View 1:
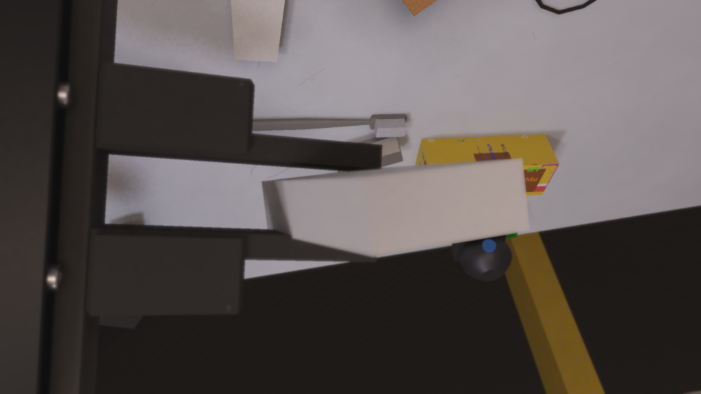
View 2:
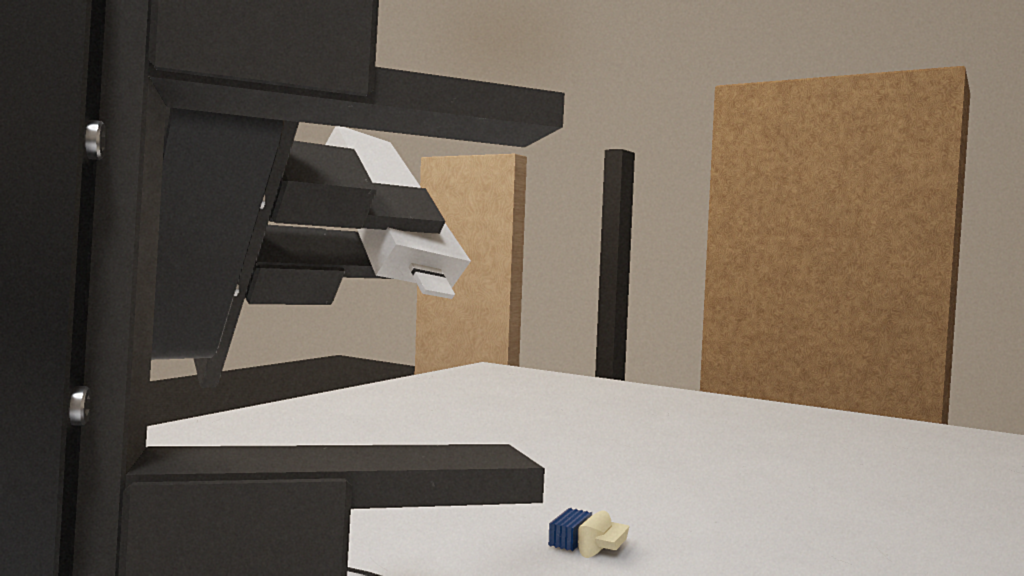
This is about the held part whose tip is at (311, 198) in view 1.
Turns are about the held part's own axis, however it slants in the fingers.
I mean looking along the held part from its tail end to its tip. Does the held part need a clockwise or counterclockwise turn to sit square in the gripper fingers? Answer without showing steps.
clockwise

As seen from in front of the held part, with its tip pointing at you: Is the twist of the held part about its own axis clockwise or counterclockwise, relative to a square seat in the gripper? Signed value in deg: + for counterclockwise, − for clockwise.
-10

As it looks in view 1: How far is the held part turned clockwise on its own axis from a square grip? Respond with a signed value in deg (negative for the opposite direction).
-10
